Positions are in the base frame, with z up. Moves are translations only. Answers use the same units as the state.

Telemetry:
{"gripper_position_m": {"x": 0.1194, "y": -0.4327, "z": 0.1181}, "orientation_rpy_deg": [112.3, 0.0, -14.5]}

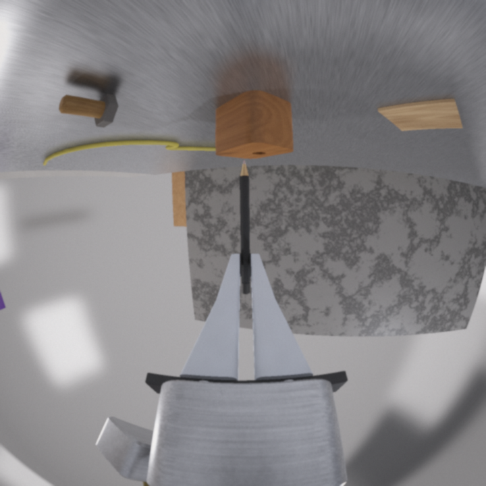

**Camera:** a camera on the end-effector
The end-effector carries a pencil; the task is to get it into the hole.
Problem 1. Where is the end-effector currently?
{"x": 0.1194, "y": -0.4327, "z": 0.1181}
